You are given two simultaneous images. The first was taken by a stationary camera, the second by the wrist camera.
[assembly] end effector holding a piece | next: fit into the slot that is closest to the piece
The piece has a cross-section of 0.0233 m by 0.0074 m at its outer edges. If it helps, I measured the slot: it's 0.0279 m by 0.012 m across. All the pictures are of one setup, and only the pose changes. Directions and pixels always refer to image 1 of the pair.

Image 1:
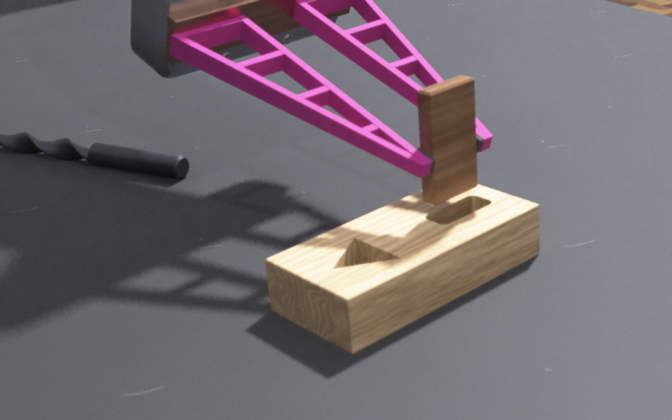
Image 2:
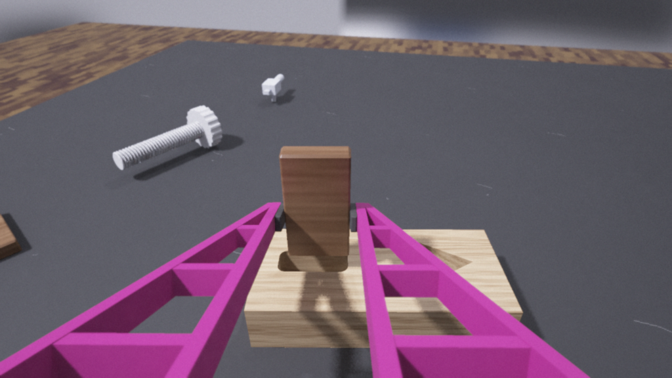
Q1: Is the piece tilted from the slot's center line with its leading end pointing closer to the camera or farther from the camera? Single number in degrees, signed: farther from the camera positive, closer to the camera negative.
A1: 0
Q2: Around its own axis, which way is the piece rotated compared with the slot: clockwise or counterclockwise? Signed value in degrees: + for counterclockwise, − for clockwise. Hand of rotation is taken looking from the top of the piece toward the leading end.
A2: 0
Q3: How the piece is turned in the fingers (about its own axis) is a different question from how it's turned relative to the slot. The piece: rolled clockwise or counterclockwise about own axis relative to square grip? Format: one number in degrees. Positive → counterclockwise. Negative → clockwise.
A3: 0
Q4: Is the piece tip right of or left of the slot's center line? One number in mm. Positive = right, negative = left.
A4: -2.9
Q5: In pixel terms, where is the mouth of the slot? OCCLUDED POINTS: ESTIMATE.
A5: [458, 209]
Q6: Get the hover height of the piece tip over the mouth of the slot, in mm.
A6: 6.8

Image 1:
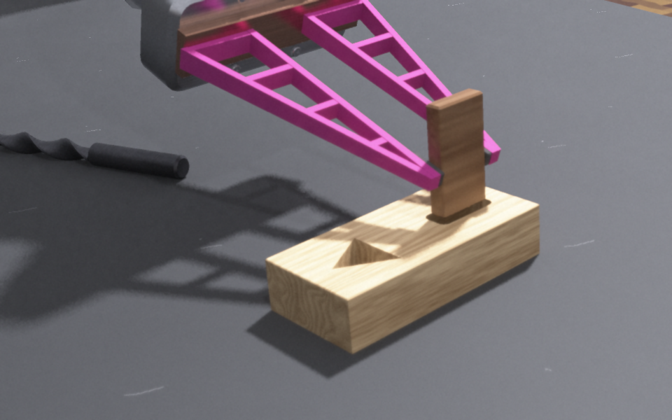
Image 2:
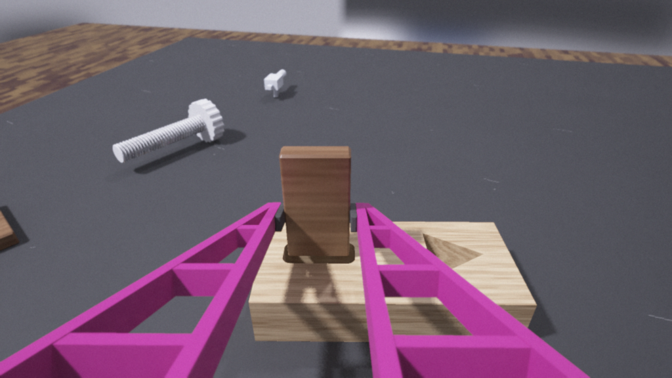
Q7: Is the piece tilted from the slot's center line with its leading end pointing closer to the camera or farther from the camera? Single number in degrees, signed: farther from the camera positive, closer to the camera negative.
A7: 0
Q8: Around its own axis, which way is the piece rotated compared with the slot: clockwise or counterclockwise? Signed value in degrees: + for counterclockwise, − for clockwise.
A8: 0
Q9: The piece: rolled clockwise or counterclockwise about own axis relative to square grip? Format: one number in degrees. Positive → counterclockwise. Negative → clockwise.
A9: 0
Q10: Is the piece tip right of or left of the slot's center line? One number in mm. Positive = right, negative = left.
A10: 0.0
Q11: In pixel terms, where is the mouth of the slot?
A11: [458, 209]
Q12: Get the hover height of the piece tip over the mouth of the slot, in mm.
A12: 1.0

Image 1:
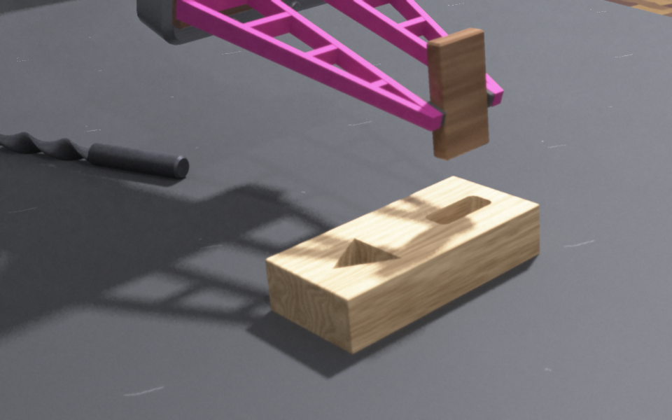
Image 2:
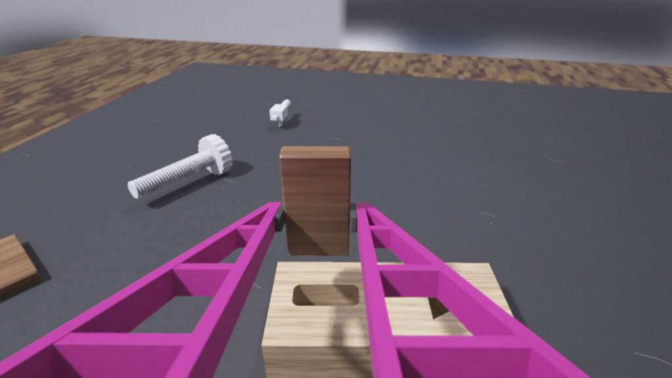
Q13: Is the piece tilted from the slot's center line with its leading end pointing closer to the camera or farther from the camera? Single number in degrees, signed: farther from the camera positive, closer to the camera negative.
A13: -1
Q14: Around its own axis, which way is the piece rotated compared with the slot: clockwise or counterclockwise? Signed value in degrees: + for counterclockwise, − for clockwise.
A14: 0
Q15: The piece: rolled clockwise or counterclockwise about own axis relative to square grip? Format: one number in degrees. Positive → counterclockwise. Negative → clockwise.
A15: 0
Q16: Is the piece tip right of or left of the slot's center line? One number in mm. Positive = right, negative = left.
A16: +2.0
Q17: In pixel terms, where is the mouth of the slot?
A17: [458, 209]
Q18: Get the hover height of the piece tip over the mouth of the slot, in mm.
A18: 23.7

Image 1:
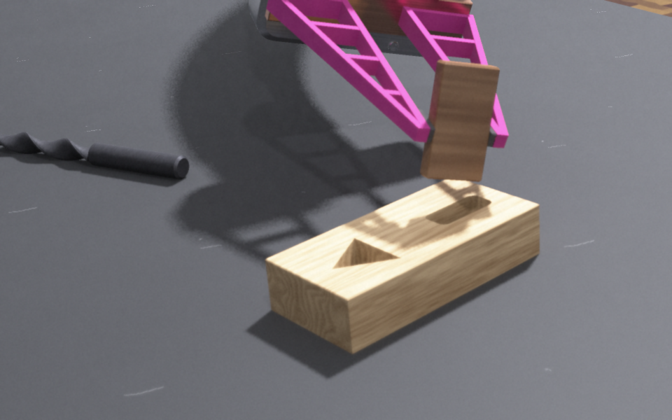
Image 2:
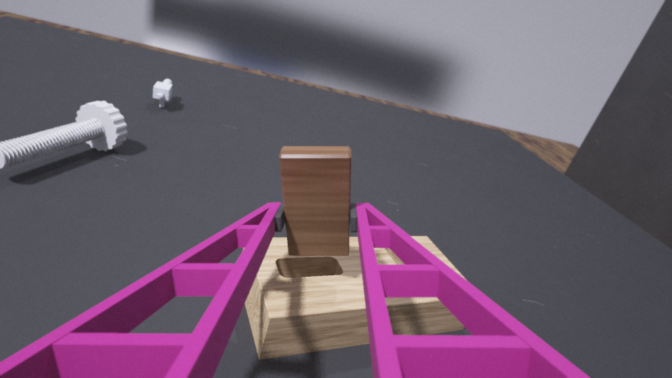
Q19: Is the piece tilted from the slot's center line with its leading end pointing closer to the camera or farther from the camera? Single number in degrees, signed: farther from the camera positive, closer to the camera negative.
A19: -12
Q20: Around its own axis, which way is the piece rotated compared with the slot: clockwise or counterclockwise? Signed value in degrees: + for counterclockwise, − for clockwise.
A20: -22
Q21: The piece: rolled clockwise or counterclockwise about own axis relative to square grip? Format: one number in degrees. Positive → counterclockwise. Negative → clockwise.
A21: 0
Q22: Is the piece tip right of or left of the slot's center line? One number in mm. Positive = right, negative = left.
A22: -2.7
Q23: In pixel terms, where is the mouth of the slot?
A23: [458, 209]
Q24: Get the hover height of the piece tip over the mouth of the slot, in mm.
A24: 11.6

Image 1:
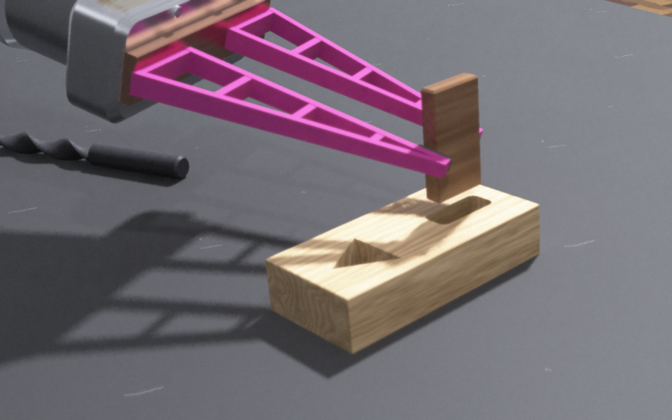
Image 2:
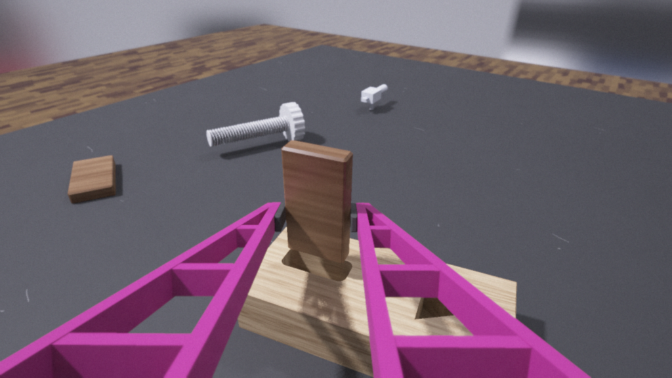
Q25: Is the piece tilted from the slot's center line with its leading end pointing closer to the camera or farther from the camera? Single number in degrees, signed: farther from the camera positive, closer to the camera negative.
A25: 0
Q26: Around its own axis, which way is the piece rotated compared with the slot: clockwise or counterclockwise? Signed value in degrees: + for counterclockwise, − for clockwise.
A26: 0
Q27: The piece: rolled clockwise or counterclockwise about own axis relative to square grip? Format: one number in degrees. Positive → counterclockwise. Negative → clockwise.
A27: -22
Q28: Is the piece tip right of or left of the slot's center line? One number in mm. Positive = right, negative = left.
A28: -1.5
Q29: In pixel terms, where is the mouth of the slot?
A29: [458, 209]
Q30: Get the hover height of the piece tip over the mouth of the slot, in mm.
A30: 7.3
